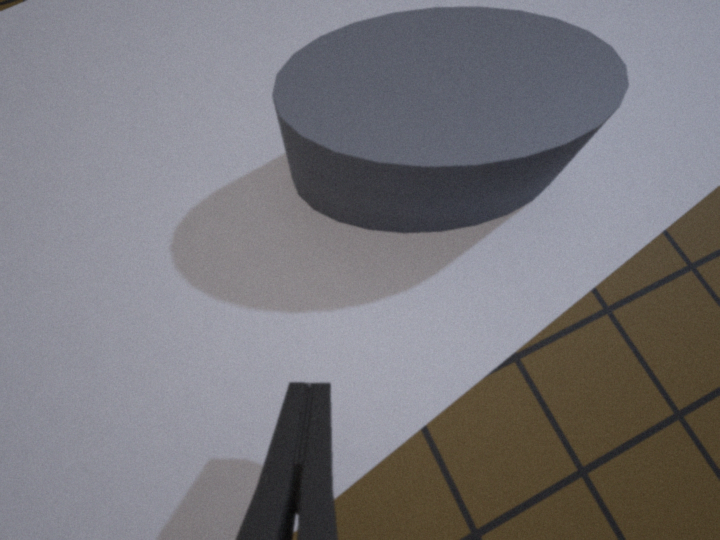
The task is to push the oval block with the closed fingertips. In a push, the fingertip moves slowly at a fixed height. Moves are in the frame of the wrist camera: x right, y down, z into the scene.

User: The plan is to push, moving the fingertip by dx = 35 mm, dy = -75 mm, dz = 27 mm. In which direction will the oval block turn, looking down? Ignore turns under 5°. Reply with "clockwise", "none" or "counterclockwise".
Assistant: none

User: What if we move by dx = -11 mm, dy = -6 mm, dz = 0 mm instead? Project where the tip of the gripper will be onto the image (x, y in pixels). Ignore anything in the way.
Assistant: (269, 383)

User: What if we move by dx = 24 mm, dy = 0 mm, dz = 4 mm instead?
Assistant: (399, 402)

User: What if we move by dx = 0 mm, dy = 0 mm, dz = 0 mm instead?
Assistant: (311, 406)

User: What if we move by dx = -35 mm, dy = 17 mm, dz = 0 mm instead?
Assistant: (178, 469)

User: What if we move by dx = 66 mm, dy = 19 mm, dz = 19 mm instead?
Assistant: (527, 446)

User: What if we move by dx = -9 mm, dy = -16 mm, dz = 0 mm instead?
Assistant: (276, 348)
